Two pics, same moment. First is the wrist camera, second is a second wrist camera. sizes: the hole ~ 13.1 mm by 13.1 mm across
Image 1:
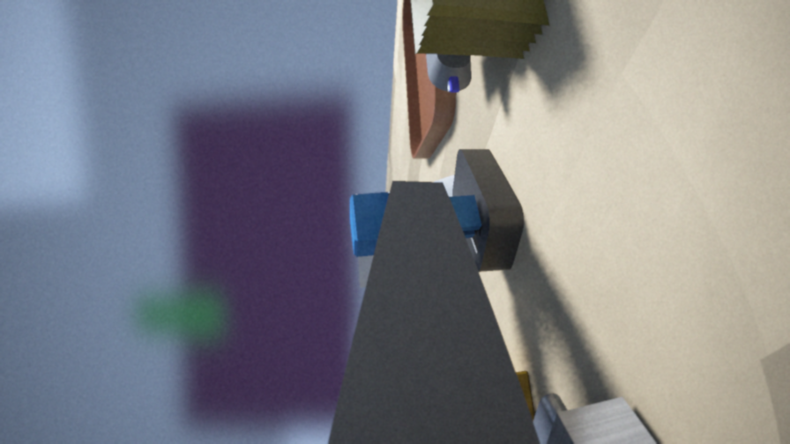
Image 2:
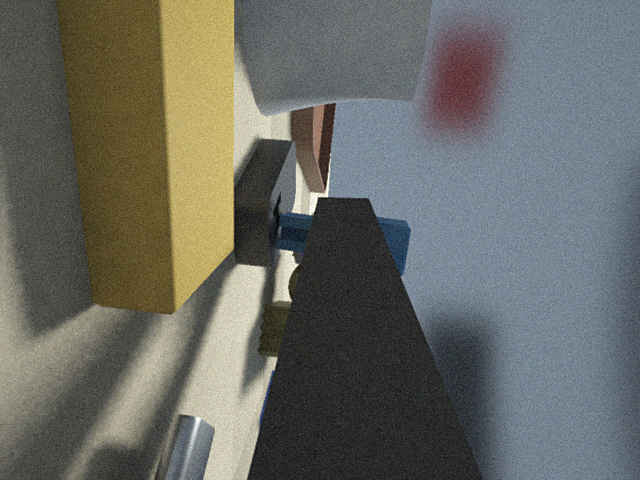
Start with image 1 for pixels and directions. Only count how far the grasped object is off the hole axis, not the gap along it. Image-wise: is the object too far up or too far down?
Too far up

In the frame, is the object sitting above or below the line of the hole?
Above

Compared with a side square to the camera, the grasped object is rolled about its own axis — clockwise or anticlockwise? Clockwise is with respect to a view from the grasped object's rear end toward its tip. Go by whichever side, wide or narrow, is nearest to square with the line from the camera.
anticlockwise

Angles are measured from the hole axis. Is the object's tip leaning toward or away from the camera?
It's leaning away from the camera.

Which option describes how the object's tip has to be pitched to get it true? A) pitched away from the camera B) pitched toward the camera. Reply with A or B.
B

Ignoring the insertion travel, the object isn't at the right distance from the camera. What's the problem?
It's too close to the camera.

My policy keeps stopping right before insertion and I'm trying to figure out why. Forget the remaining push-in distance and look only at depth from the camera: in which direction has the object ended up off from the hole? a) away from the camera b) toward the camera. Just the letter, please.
b

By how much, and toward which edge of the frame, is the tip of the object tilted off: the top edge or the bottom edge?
3° toward the top edge

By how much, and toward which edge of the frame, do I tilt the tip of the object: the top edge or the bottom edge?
3° toward the bottom edge

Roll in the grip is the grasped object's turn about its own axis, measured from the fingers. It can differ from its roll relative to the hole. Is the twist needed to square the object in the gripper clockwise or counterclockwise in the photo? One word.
counterclockwise

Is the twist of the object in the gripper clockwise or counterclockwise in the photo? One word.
clockwise

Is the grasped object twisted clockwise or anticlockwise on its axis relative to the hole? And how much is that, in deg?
clockwise, 29°

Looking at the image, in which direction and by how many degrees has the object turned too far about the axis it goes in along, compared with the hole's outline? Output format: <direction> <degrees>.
clockwise 29

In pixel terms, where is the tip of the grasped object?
(473, 216)

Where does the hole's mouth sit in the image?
(475, 229)

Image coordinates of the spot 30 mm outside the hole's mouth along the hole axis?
(399, 232)

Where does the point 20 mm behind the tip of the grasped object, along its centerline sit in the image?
(423, 220)

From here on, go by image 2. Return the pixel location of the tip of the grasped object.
(282, 229)

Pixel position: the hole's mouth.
(277, 216)

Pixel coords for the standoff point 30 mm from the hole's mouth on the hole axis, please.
(358, 223)

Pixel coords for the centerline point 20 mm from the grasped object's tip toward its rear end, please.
(334, 237)

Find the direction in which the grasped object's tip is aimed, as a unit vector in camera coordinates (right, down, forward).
[-0.98, -0.14, 0.14]

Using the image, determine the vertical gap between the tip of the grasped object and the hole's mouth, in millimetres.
1.6 mm

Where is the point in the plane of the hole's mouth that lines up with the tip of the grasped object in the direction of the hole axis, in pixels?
(278, 229)

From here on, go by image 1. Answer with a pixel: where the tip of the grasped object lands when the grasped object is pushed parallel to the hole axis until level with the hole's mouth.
(477, 216)
